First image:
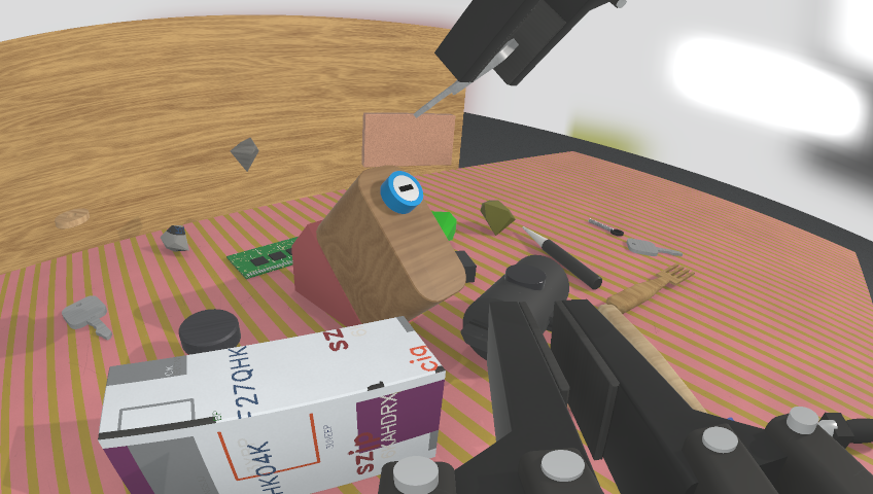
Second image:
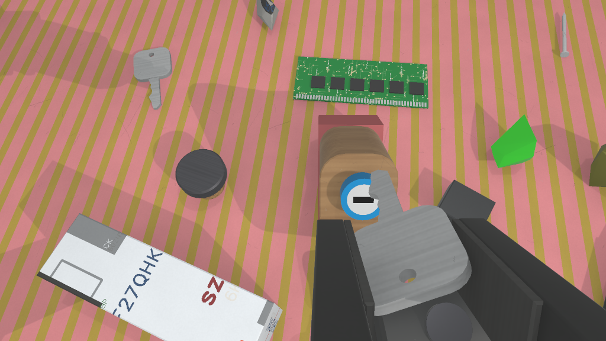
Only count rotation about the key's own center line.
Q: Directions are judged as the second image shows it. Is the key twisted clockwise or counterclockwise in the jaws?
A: Counterclockwise
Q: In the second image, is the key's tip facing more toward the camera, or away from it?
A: Away
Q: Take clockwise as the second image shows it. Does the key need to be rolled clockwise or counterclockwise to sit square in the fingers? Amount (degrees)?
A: 26° clockwise
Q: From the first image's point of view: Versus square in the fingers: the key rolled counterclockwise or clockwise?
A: Counterclockwise
